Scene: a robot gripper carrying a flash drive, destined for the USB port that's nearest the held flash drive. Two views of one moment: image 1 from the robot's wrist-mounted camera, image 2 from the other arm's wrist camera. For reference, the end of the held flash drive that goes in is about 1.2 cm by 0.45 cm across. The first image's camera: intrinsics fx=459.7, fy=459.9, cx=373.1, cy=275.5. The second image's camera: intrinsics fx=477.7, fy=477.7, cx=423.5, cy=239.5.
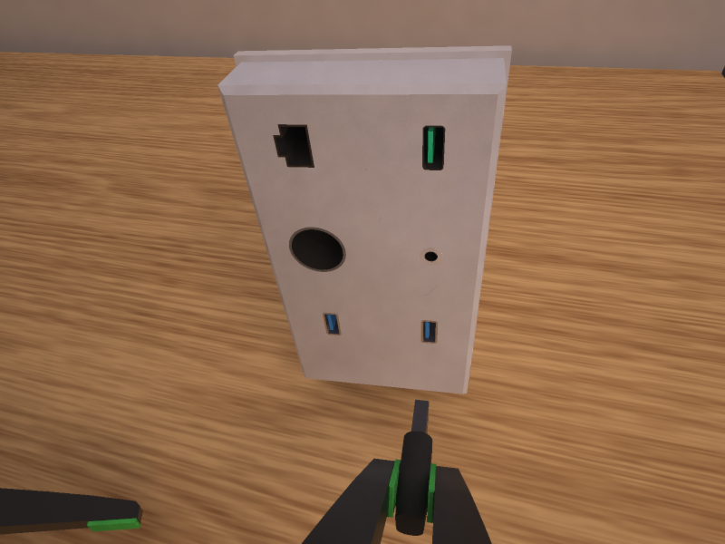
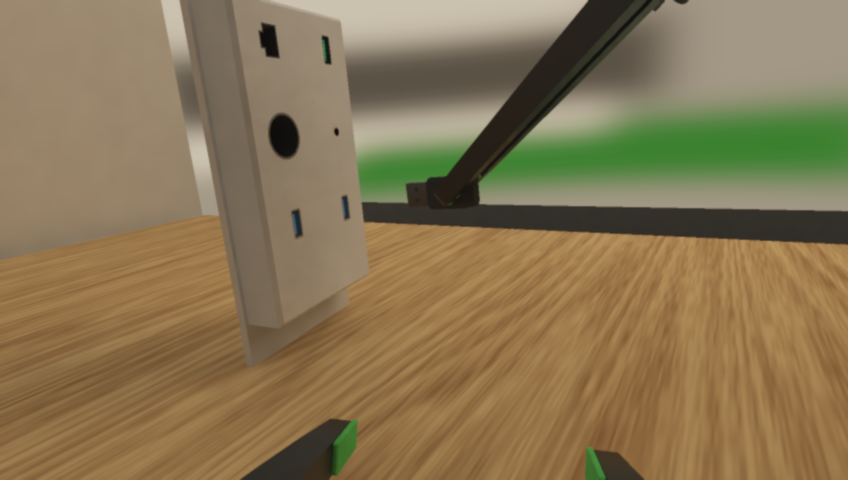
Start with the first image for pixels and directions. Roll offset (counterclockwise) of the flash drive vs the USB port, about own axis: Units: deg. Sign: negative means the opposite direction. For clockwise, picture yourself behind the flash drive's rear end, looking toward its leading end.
0

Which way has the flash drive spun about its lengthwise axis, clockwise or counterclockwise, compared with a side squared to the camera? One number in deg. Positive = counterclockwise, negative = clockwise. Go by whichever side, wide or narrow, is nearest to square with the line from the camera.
3

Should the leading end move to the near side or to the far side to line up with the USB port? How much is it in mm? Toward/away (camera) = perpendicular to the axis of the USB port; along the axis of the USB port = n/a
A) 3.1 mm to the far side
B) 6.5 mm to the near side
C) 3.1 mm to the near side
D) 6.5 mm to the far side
D

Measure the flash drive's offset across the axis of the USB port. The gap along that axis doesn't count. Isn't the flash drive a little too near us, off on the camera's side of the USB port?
Yes
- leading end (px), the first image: [421, 410]
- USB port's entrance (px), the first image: [429, 332]
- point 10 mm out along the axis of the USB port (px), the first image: [427, 352]
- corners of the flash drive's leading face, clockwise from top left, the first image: [415, 398], [429, 400], [428, 420], [415, 419]
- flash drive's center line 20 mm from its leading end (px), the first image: [415, 468]
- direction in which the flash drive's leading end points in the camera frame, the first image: [0.17, -0.66, 0.73]
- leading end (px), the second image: [408, 194]
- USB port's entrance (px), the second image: [345, 207]
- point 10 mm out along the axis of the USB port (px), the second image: [361, 207]
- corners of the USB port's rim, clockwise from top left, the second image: [341, 197], [346, 195], [349, 218], [344, 219]
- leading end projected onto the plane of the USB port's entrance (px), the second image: [344, 195]
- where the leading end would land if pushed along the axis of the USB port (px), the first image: [430, 321]

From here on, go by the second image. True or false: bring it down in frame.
True

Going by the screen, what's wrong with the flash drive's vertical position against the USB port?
It's high
